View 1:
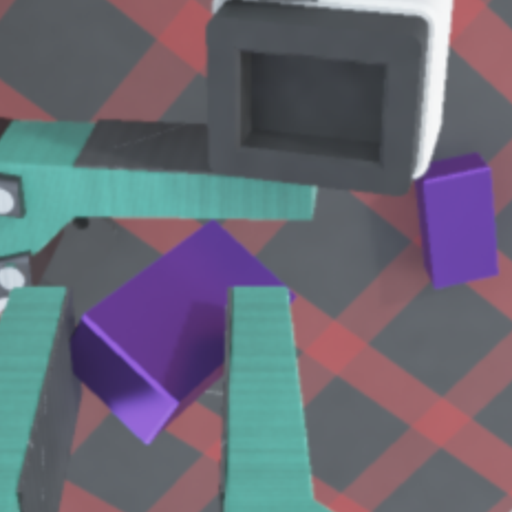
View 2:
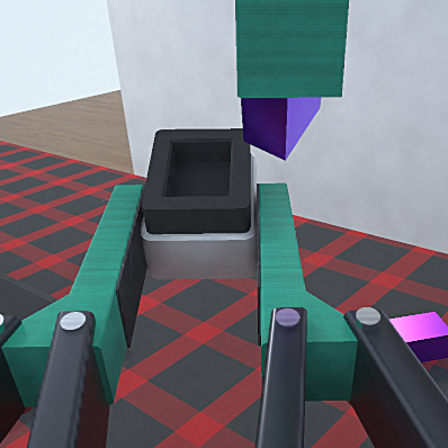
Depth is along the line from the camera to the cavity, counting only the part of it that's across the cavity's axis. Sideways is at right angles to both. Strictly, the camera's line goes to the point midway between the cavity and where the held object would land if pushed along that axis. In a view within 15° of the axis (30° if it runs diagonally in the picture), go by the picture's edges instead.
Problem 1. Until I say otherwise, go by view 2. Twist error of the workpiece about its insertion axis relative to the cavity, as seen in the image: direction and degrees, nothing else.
clockwise 30°

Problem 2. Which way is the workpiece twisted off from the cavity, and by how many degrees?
Clockwise, 30°

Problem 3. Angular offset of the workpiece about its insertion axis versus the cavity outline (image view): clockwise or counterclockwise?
clockwise

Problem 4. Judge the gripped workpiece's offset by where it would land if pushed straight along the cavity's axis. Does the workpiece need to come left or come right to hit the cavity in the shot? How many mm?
Left, 20.0 mm

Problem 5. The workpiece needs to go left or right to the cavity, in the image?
Left

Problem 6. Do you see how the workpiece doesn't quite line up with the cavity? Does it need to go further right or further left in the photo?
It needs to go further left.

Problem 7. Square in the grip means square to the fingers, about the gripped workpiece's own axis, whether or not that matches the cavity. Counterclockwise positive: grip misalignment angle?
-31°

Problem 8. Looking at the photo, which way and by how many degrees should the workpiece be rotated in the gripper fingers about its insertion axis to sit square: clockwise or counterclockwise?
counterclockwise, 31°

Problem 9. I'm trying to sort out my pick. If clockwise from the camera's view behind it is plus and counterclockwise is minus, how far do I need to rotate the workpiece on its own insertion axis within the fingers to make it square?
-31°

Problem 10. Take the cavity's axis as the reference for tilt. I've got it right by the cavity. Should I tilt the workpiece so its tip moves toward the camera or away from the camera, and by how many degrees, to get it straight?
Tip toward the camera, 17°

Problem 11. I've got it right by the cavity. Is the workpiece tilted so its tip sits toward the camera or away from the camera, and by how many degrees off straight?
Tip away from the camera, 17°

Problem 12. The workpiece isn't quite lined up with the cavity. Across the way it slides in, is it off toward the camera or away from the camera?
toward

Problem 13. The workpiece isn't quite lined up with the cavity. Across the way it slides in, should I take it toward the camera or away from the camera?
away
